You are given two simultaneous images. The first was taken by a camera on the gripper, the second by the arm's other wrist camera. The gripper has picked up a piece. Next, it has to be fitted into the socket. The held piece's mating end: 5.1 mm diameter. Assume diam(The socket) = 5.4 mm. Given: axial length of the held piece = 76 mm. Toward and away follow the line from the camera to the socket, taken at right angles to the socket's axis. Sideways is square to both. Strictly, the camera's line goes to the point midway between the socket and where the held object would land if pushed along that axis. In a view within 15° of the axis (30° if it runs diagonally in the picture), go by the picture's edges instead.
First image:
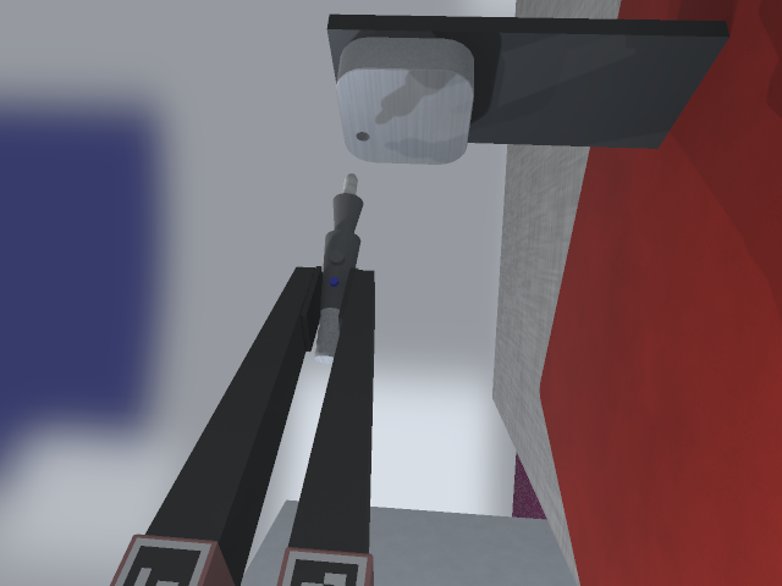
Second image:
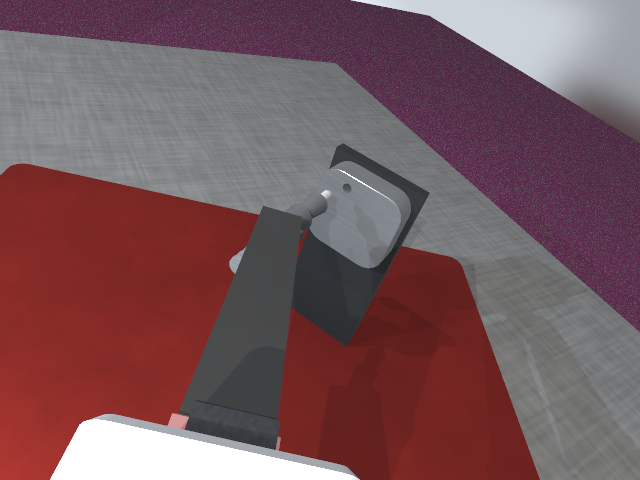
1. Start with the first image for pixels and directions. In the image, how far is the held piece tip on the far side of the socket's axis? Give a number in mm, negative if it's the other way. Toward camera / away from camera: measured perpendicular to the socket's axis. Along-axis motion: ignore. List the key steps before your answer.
The first image: tip at (351, 175), socket at (362, 136)
The second image: tip at (329, 193), socket at (347, 188)
Let g be the gap along the axis, d the offset away from the first image's camera, and s the offset to the right in the first image
s ≈ -2.5 mm
In the first image it looks 15.1 mm out along the axis: 0.77 g + 0.63 d = 15.1
In the second image it looks -3.2 mm across the axis (down is positive): -0.95 d + 0.32 s = -3.2
Solving: g = 17.5 mm, d = 2.5 mm
=> 2.5
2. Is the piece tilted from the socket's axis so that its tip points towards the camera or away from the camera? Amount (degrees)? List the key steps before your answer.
If it were straight, the piece would be seen about 55° from end-on
It's seen about 52° from end-on
Its back end leans 55 - 52 = 3° towards the camera, so its tip points away from the camera
=> 3° away
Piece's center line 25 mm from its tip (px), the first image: (344, 229)
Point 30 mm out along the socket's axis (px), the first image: (355, 200)
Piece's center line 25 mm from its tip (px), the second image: (304, 213)
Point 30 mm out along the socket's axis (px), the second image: (318, 208)
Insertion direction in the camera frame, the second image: [0.52, -0.43, 0.74]
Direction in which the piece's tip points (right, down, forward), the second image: [0.48, -0.45, 0.75]
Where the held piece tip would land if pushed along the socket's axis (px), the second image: (345, 182)
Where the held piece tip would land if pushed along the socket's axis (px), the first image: (356, 139)
